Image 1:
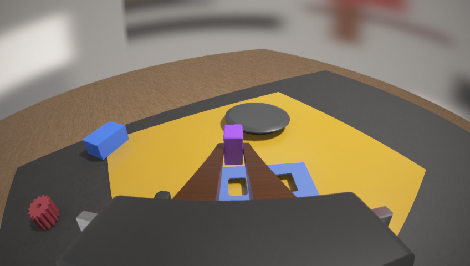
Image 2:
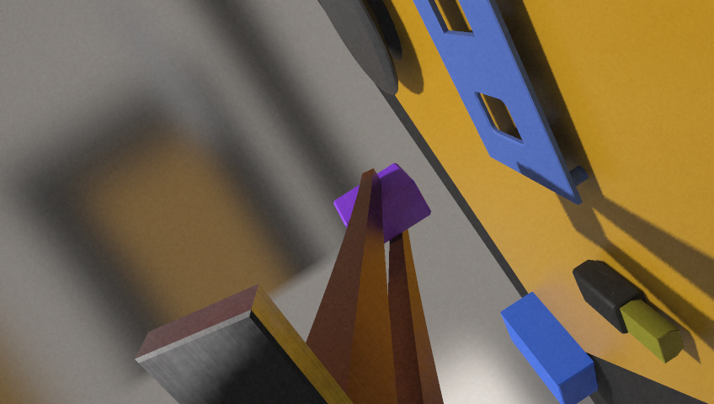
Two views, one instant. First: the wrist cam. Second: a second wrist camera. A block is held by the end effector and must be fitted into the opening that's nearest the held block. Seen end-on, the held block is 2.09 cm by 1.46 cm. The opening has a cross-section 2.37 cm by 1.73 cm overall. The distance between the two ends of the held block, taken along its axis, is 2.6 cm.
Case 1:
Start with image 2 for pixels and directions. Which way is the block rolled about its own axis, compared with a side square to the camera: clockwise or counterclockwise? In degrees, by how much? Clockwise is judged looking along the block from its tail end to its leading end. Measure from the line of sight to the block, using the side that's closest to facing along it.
27 degrees clockwise
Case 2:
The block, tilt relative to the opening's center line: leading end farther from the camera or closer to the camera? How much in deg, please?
1 degree closer
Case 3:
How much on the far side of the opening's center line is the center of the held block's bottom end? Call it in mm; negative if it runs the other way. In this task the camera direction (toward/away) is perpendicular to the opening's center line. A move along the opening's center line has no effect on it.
-1
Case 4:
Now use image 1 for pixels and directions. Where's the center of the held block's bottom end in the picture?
(233, 157)
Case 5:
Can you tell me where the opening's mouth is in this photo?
(237, 185)
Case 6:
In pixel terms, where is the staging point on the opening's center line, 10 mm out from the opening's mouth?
(237, 178)
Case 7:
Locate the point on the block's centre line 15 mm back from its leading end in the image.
(233, 142)
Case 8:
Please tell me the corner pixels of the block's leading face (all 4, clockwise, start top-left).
(226, 151), (241, 150), (241, 164), (225, 165)
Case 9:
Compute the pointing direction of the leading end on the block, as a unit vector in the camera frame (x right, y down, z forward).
[0.01, 0.86, 0.51]
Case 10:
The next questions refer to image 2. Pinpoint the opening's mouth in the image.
(498, 118)
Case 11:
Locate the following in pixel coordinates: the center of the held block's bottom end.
(413, 186)
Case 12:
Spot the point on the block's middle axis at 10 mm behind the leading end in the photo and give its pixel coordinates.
(388, 202)
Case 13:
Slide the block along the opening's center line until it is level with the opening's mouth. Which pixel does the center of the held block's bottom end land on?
(505, 127)
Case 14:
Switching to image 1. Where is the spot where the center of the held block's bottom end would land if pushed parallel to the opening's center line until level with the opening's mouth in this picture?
(234, 188)
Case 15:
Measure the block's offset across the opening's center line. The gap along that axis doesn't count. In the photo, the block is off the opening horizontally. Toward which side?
The left side
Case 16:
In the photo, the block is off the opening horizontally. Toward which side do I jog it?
The right side
